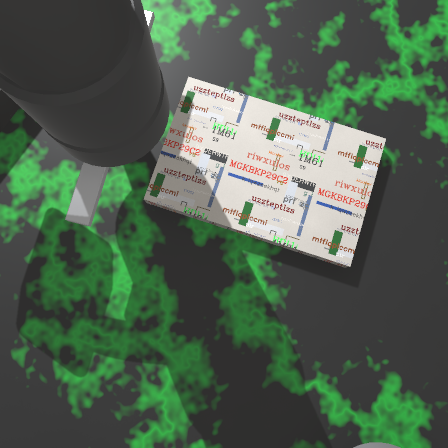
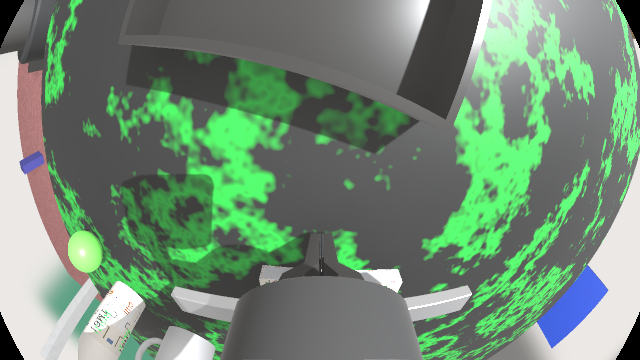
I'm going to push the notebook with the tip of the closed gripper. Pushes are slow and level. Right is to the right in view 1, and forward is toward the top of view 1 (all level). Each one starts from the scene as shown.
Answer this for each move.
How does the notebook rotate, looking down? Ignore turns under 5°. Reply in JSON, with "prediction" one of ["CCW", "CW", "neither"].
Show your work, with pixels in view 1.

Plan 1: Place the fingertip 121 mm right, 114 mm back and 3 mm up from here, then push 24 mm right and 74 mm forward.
Center of mass: (265, 171)
Path: (311, 312) to (344, 198)
Looking along the push, its line passes 56 mm right of the center of mass.
Pushing on the right turns it counterclockwise.
Answer: {"prediction": "CCW"}

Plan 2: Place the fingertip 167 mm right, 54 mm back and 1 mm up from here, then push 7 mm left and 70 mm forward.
Center of mass: (265, 171)
Path: (377, 219) to (362, 119)
Looking along the push, its line passes 70 mm right of the center of mass.
Pushing on the right turns it counterclockwise.
Answer: {"prediction": "CCW"}

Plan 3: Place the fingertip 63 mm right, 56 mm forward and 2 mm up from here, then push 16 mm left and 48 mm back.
Center of mass: (265, 171)
Path: (221, 62) to (198, 128)
Looking along the push, its line passes 53 mm right of the center of mass.
Pushing on the right turns it counterclockwise.
Answer: {"prediction": "CCW"}

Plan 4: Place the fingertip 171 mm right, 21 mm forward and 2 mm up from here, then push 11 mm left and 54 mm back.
Center of mass: (265, 171)
Path: (377, 111) to (365, 187)
Looking along the push, its line passes 67 mm left of the center of mass.
Pushing on the left turns it clockwise.
Answer: {"prediction": "CW"}

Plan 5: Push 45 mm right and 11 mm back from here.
Center of mass: (265, 171)
Path: (128, 140) to (194, 157)
Looking along the push, its line passes 2 mm right of the center of mass.
That leaves almost no lever to turn it.
Answer: {"prediction": "neither"}
